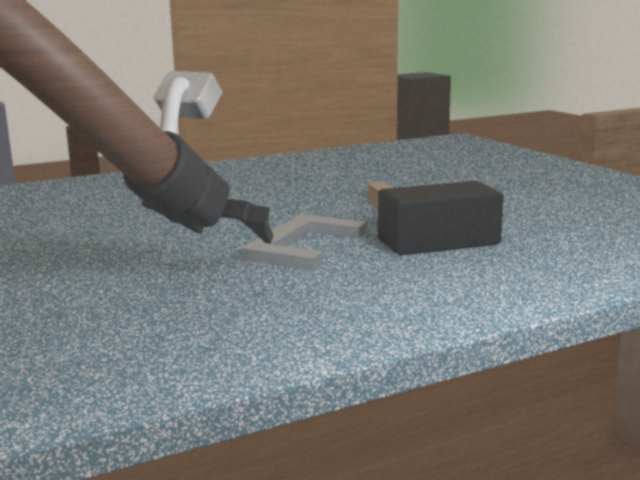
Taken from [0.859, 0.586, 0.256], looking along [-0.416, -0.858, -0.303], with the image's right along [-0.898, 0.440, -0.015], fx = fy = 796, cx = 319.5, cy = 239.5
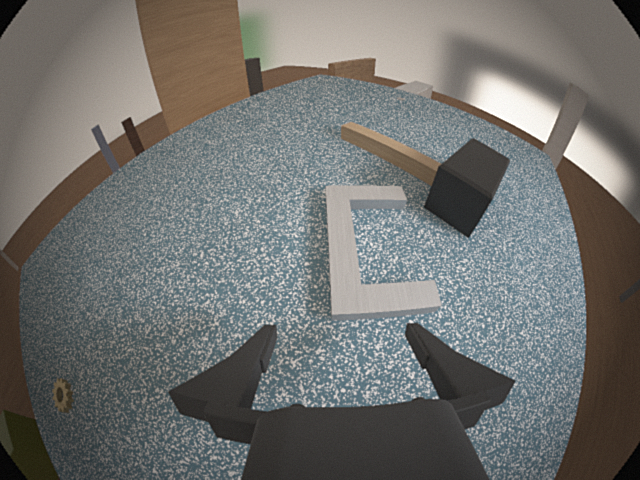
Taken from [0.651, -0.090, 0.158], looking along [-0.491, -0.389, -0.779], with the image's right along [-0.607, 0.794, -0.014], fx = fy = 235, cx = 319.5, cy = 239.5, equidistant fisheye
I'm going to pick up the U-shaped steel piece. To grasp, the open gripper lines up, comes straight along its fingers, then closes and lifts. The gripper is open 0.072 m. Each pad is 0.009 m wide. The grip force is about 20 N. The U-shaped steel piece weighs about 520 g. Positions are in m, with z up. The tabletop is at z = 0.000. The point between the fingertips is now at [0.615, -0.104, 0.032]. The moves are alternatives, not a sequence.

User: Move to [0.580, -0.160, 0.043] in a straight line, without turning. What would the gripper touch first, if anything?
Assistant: Nothing

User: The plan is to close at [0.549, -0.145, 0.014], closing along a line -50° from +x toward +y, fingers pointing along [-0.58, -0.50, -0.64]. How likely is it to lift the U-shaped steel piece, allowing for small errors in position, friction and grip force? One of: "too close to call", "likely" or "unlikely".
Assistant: too close to call

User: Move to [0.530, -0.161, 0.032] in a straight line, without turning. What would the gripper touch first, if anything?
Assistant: Nothing
